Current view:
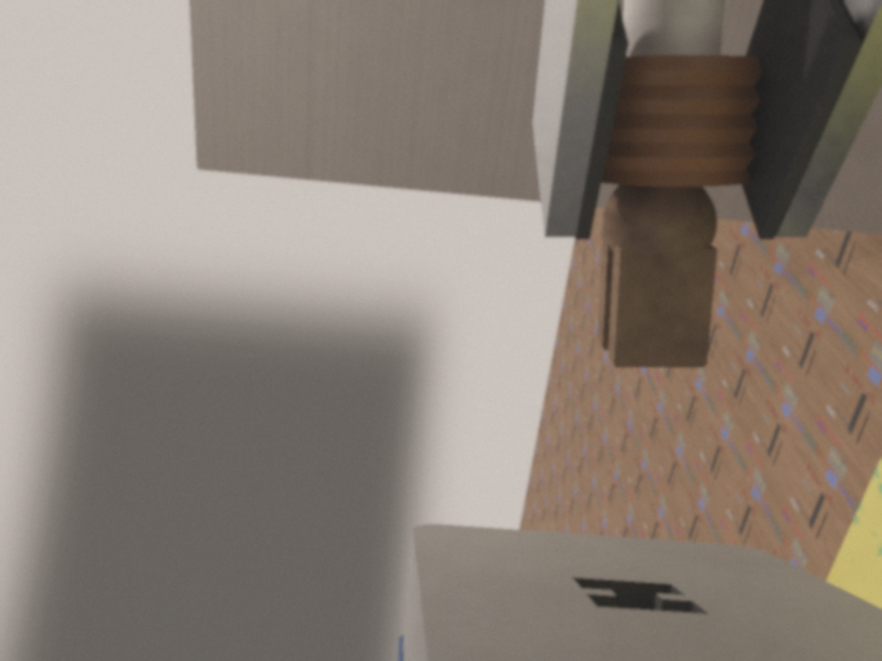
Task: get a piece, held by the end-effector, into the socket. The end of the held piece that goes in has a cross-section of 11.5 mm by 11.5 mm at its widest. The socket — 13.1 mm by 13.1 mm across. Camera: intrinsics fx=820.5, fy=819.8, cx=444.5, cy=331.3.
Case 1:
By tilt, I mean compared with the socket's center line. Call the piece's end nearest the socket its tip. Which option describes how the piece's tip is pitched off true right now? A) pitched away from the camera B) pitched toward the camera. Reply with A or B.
A

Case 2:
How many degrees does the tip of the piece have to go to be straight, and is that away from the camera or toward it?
19°, toward the camera

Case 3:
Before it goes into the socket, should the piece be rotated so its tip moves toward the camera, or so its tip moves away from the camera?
It should be rotated so its tip moves toward the camera.

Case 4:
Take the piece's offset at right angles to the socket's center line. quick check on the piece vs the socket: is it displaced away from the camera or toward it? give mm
away from the camera, 5 mm

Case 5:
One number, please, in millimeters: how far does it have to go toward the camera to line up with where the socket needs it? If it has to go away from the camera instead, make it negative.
+5 mm
